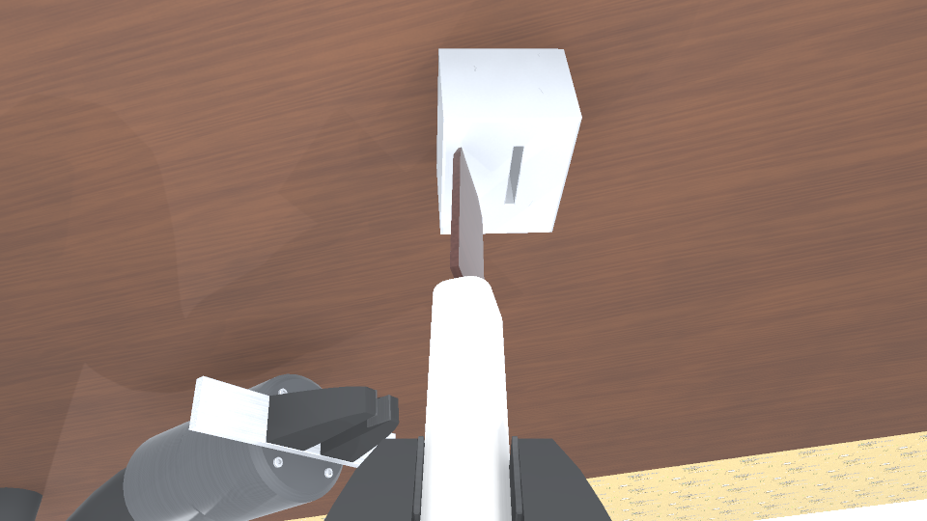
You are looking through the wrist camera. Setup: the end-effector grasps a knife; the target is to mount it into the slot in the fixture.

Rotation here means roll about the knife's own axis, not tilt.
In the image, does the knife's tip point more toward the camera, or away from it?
away

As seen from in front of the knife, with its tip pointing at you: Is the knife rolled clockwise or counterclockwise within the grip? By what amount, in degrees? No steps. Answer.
clockwise, 15°

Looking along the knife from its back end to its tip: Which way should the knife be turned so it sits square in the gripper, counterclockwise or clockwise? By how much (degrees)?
clockwise, 15°

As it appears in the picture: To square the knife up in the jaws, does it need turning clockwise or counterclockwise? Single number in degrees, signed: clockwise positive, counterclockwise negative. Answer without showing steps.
+15

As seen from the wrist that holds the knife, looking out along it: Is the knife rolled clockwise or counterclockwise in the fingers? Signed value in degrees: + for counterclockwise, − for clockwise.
+15
